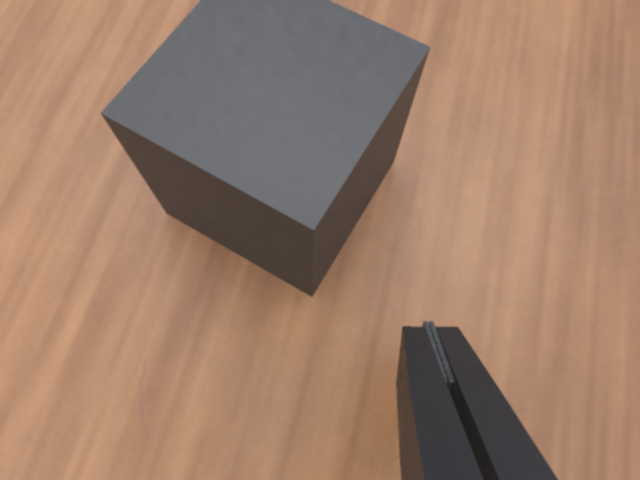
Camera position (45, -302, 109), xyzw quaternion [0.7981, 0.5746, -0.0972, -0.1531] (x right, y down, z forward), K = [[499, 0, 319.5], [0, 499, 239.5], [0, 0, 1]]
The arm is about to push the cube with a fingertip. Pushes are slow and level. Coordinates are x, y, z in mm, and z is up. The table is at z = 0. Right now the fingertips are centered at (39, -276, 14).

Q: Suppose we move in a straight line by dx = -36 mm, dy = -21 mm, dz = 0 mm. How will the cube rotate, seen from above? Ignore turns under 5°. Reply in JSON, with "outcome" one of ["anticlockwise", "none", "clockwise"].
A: {"outcome": "clockwise"}
